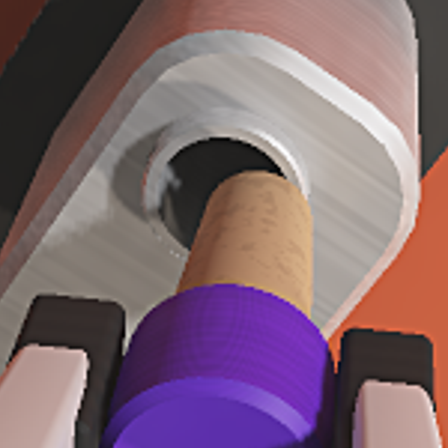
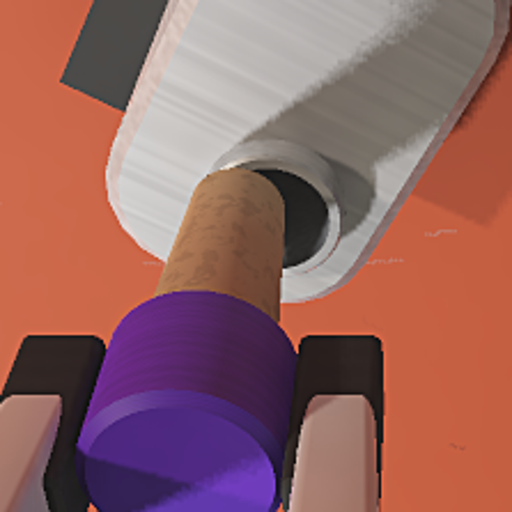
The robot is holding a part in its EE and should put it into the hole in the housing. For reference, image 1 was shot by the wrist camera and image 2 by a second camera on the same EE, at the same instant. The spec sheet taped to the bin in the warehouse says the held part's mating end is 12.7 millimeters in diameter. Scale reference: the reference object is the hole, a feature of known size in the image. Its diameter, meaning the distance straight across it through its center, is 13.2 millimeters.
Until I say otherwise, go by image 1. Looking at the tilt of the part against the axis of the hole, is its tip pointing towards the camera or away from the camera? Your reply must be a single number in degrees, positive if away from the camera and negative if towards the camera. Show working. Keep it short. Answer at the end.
If it were straight, the part would be seen about 26° from end-on
It's seen about 27° from end-on
Its back end leans 27 - 26 = 1° away from the camera, so its tip points towards the camera
Final answer: -1
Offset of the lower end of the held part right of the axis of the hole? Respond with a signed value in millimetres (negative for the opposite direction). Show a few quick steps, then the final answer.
Tip at [258, 220], hole at [224, 200]
Gap along the axis ≈ 0.3 mm
Pushed straight in, it lands at [259, 218]
Its miss has a component of 37.9 px right
Scale that way ≈ 10.31 px/mm
Offset = 37.9 / 10.31 = 3.7 mm
Final answer: 3.7
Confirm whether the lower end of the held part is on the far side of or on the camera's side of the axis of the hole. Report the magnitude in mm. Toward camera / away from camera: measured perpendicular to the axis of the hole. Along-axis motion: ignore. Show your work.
Image 1: tip at [258, 220], hole at [224, 200]
Image 2: tip at [237, 209], hole at [271, 220]
Let g be the gap along the axis, d the offset away from image 1's camera, and s the offset to the right in image 1
s ≈ 3.7 mm
In image 1 it looks 1.1 mm out along the axis: 0.43 g + 0.9 d - 0.02 s = 1.1
In image 2 it looks -0.4 mm out along the axis: 0.54 g - 0.84 d + 0.11 s = -0.4
Solving: g = 0.3 mm, d = 1.2 mm
Final answer: 1.2 mm to the far side
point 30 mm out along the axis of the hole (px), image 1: [191, 353]
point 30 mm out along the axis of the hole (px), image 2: [241, 390]
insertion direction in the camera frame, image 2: [0.00, -0.62, 0.78]
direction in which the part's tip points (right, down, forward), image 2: [-0.01, -0.60, 0.80]
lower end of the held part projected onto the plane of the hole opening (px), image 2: [238, 208]
